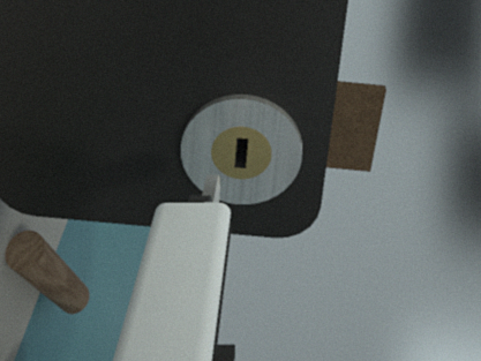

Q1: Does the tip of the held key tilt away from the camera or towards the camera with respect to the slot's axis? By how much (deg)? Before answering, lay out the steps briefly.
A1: Tip at (214, 184)
10 mm back along its center line: (209, 211)
If it were straight, that would be at (207, 219)
The difference has a component of 7.6 px towards the camera
At about 4.56 px/mm, that's 7.6 / 4.56 = 1.7 mm
Its back end leans asin(1.7 / 10) = 10° that way, so its tip points away from the camera
So: away, 10 degrees
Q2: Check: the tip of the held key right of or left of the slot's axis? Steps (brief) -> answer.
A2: Tip at (214, 184), slot at (241, 153)
Gap along the axis ≈ 12.9 mm
Pushed straight in, it lands at (221, 146)
Its miss has a component of 20.4 px left
Scale that way ≈ 4.61 px/mm
Offset = 20.4 / 4.61 = 4.4 mm
So: left
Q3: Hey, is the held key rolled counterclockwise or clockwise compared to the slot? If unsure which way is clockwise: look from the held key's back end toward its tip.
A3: counterclockwise
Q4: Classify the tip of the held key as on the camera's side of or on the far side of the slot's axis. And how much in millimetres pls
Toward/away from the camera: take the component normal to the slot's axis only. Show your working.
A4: Tip at (214, 184), slot at (241, 153)
Gap along the axis ≈ 12.9 mm
Pushed straight in, it lands at (221, 146)
Its miss has a component of 3.3 px towards the camera
Scale that way ≈ 3.99 px/mm
Offset = 3.3 / 3.99 = 0.8 mm
So: camera's side, 0.8 mm
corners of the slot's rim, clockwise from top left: (236, 137), (248, 138), (245, 168), (234, 167)
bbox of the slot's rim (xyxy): [234, 137, 248, 168]
